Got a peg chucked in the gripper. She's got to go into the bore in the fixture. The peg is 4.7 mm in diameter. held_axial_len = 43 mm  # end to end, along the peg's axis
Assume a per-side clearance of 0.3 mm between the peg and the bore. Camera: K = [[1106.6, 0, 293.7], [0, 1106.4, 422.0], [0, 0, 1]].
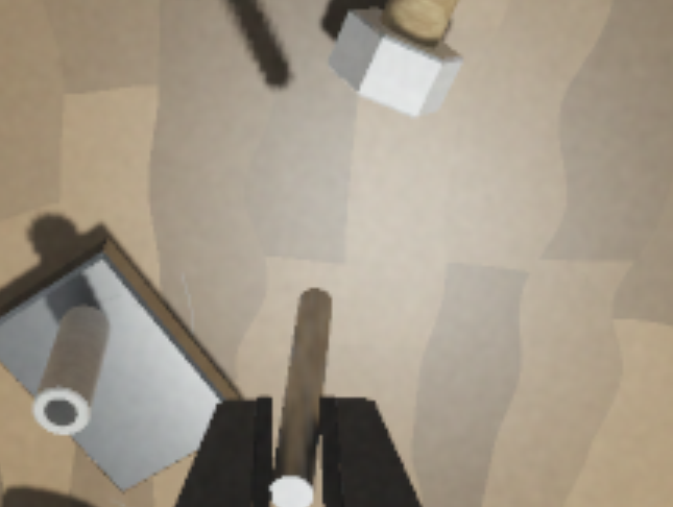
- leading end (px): (315, 303)
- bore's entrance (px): (60, 412)
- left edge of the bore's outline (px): (43, 410)
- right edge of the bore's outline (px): (77, 415)
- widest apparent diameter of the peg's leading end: 34 px
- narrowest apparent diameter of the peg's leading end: 30 px
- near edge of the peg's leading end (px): (318, 288)
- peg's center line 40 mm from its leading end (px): (293, 477)
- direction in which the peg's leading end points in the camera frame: [0.08, -0.56, 0.82]
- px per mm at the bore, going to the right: 6.5
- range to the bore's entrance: 17.7 cm
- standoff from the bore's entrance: 8.5 mm
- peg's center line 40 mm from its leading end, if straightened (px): (325, 476)
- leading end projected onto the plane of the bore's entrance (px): (313, 275)
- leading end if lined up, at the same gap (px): (51, 443)
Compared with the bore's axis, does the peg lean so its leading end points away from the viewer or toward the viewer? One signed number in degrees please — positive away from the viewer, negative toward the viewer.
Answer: -1
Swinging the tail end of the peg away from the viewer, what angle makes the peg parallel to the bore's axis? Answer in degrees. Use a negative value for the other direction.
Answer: -1
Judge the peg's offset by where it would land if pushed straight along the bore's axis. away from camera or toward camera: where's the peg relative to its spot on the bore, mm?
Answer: toward camera, 30.1 mm
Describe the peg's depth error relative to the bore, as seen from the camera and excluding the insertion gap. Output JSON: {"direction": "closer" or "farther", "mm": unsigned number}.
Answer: {"direction": "closer", "mm": 30.1}
